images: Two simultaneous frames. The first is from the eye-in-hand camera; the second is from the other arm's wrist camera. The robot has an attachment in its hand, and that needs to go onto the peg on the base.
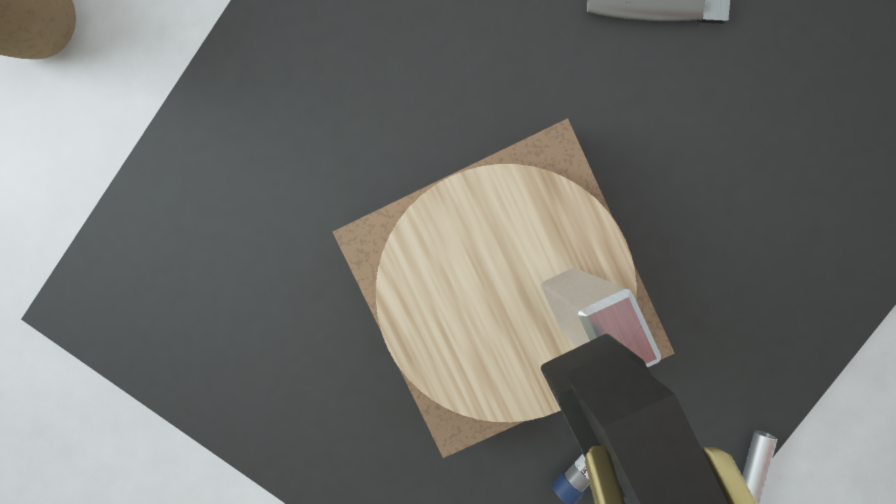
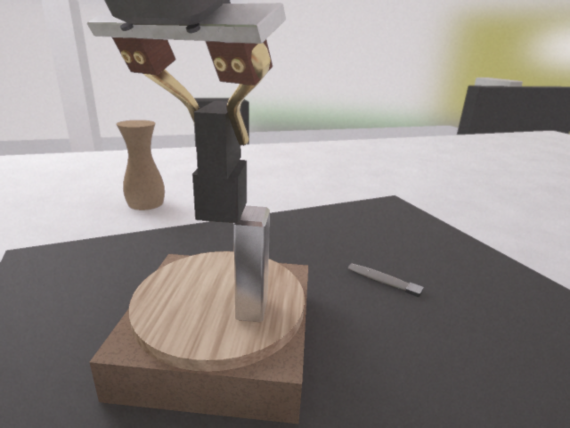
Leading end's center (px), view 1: [595, 393]
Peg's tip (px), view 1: [622, 337]
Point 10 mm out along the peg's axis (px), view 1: [634, 346]
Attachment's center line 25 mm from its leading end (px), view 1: [626, 431]
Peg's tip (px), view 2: [252, 213]
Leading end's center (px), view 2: [222, 210]
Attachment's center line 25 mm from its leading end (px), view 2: [221, 165]
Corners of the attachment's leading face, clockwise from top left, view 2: [209, 198], [247, 201], [238, 223], [194, 220]
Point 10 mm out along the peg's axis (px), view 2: [252, 196]
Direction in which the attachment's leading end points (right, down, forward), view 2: [-0.04, 0.91, 0.41]
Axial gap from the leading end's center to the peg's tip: 5.0 mm
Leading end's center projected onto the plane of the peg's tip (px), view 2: [222, 218]
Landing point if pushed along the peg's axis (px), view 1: [590, 387]
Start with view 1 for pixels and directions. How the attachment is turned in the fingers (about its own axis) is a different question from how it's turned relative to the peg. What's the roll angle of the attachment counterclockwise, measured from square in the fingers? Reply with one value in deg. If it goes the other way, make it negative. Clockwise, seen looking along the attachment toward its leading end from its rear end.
27
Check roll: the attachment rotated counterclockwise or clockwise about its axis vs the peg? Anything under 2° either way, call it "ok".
ok
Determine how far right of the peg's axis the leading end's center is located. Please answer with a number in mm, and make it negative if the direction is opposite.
-8.8
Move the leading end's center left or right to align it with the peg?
Right
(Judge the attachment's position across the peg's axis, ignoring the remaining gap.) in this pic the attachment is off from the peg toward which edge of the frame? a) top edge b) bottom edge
b
